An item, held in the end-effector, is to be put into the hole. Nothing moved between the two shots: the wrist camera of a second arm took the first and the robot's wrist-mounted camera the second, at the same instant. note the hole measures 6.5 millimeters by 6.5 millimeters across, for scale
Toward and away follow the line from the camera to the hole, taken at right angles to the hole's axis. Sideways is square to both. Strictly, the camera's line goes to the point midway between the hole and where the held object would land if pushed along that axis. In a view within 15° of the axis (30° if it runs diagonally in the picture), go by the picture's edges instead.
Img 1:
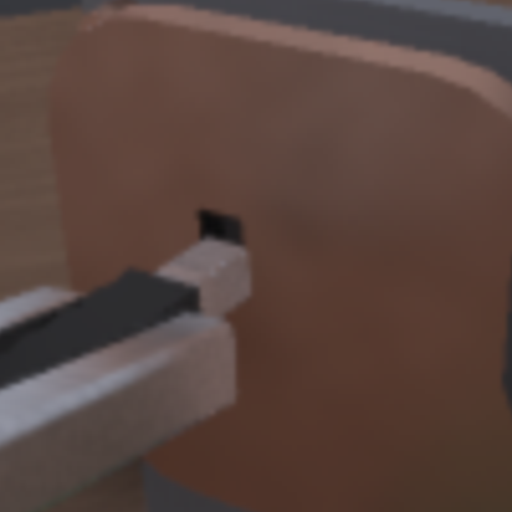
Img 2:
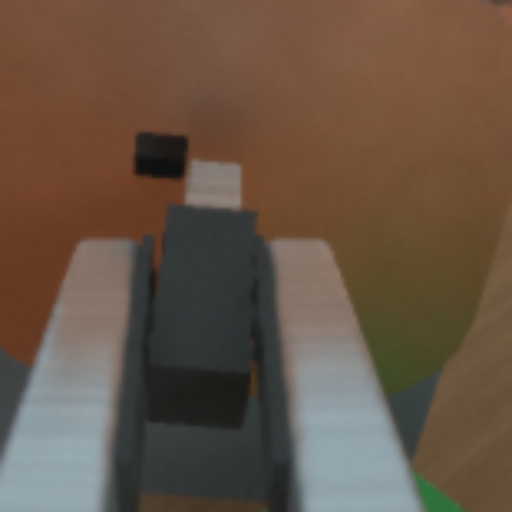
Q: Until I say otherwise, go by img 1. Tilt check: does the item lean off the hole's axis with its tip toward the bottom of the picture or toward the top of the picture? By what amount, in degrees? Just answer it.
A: Down, 2 deg
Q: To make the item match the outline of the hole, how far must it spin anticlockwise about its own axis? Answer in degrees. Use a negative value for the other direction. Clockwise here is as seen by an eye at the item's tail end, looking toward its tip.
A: -2
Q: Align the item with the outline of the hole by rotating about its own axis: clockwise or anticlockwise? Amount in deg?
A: Clockwise, 2 deg
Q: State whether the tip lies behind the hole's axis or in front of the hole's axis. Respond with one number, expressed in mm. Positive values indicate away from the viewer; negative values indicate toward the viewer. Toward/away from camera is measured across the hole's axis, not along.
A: -5.9
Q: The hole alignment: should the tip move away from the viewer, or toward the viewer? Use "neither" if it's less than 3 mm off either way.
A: Away
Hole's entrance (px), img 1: (221, 237)
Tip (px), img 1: (229, 266)
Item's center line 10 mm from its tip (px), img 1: (172, 305)
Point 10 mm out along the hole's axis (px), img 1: (170, 274)
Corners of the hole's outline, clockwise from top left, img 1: (196, 207), (242, 218), (246, 267), (201, 255)
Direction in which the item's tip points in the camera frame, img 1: [0.64, -0.39, 0.66]
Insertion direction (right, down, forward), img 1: [0.61, -0.40, 0.69]
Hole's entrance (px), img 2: (160, 156)
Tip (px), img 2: (213, 183)
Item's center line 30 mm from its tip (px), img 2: (200, 351)
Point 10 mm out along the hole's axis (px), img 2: (157, 201)
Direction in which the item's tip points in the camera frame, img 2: [0.05, -0.54, 0.84]
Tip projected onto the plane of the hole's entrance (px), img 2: (213, 151)
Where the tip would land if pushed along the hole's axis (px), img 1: (266, 238)
